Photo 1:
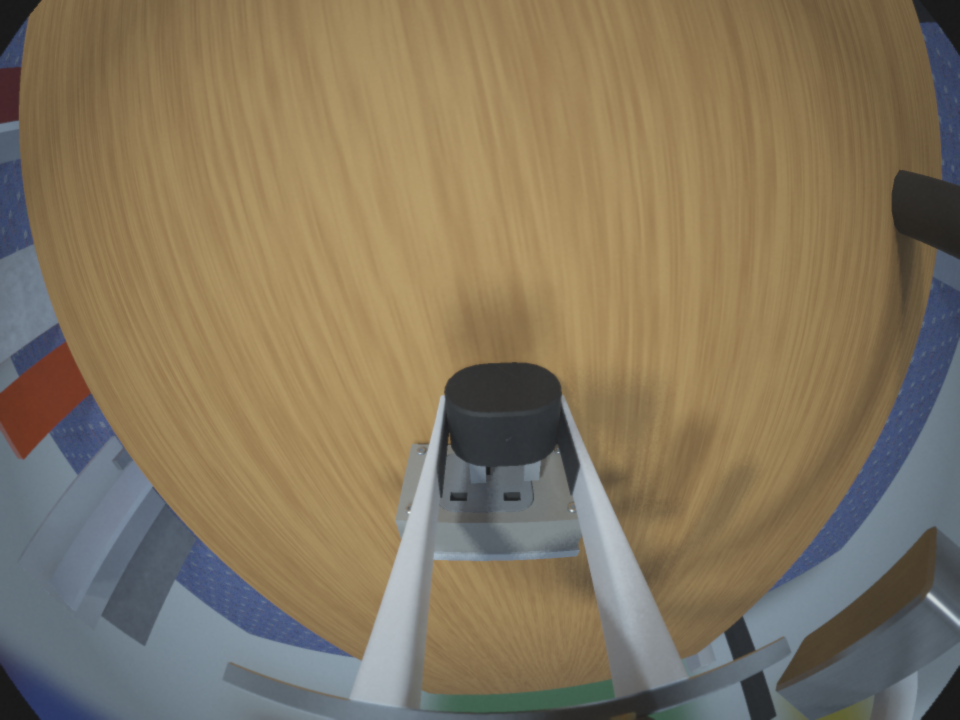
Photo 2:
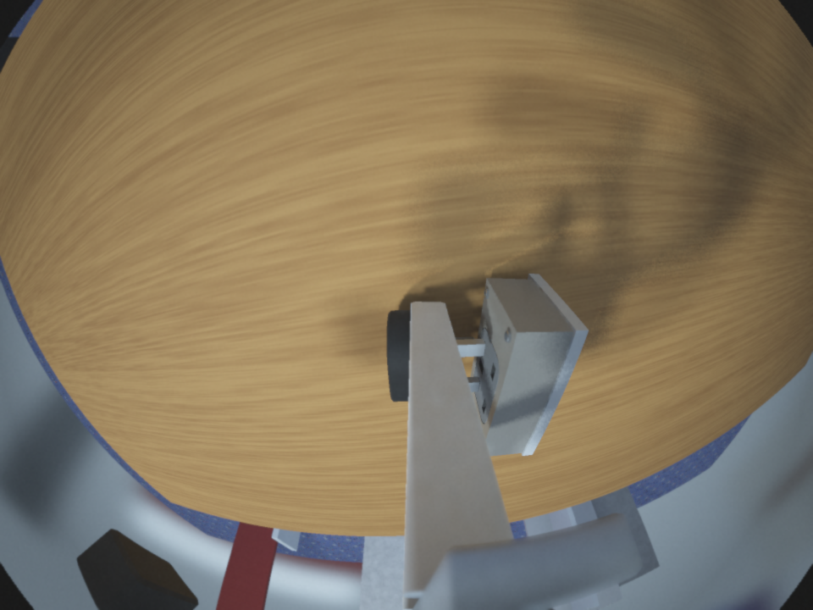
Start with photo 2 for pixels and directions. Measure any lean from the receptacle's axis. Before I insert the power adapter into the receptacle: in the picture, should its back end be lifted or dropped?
Lifted
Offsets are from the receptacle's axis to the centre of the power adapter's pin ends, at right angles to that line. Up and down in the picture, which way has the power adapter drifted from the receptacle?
Up
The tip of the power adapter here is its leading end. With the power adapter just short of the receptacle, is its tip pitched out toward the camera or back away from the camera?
Out toward the camera
